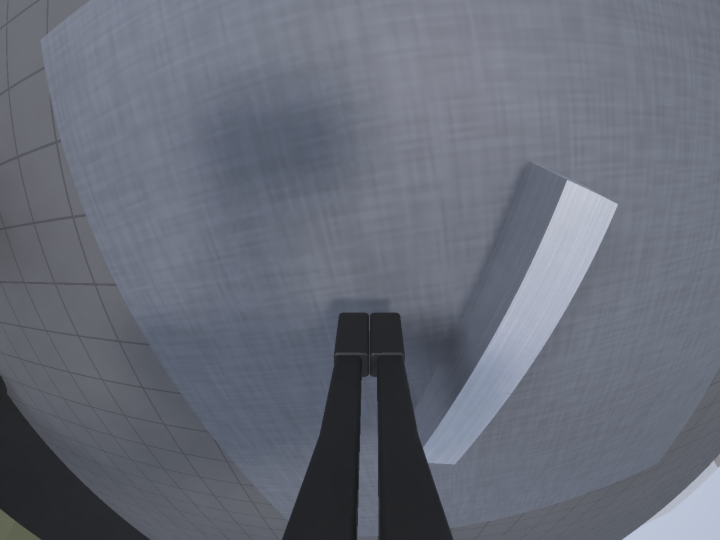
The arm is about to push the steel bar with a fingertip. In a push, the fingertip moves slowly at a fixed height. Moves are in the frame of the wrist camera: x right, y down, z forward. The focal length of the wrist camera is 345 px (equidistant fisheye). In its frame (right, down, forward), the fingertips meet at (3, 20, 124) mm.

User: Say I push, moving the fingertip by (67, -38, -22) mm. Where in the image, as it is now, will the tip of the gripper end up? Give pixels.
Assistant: (566, 215)

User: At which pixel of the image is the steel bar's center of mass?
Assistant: (494, 344)

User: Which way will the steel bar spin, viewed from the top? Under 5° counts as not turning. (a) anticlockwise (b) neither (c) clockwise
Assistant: c

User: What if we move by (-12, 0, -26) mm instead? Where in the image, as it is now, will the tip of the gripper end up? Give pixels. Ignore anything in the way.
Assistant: (328, 337)

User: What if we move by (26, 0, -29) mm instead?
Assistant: (461, 338)

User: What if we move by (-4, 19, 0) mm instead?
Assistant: (359, 373)

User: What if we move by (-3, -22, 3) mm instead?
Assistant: (359, 264)

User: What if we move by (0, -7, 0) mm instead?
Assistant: (369, 305)

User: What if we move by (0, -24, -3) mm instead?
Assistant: (369, 256)
